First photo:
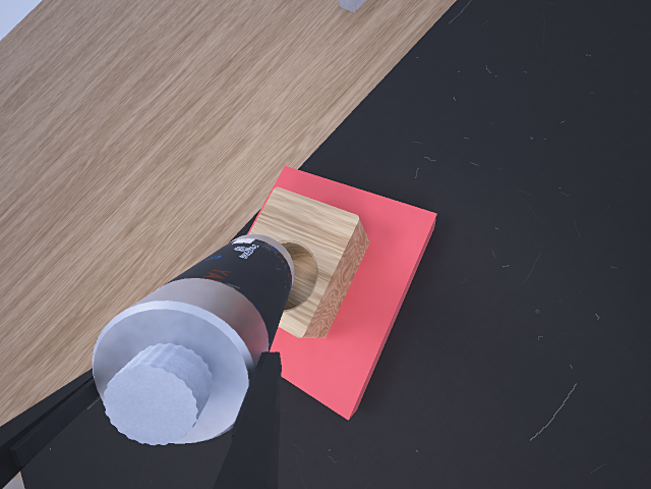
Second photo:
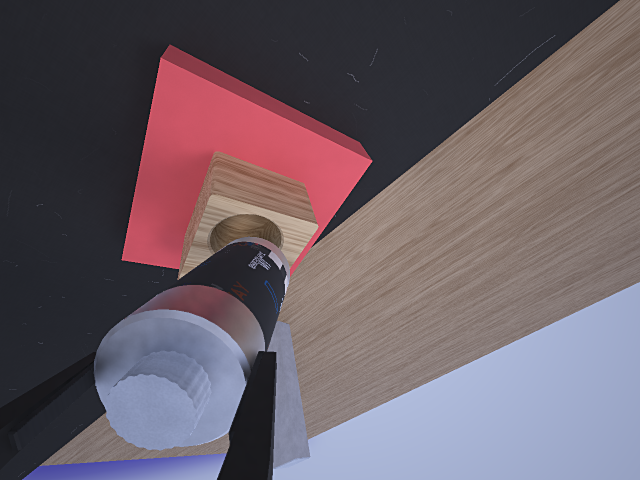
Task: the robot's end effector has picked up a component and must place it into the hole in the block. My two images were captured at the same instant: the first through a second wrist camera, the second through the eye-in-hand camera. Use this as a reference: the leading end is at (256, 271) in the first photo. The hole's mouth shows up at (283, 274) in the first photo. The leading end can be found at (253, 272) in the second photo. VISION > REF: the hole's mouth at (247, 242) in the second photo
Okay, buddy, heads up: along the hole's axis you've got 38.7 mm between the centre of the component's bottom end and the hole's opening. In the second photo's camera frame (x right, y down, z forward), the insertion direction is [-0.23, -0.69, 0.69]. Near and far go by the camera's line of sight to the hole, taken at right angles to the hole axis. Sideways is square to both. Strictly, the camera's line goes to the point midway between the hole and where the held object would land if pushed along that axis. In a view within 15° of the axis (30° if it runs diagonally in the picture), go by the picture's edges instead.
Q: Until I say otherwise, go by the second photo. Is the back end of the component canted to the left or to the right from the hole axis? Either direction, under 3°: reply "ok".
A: Left
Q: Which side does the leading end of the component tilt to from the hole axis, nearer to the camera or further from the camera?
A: Further
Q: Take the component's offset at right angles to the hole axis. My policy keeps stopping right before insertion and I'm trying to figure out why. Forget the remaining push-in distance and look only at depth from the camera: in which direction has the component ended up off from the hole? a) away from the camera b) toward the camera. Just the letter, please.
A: b
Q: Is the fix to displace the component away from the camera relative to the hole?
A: Yes
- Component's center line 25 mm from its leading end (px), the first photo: (247, 282)
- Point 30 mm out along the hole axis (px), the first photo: (267, 266)
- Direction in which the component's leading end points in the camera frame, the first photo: [0.00, -0.22, 0.97]
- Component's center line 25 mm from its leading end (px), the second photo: (244, 284)
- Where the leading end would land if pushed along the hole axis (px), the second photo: (250, 238)
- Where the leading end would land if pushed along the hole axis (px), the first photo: (278, 280)
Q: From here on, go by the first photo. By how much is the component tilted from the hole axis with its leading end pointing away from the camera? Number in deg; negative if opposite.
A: +28
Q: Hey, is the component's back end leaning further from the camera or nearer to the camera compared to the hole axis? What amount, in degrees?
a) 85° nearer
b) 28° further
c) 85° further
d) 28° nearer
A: d
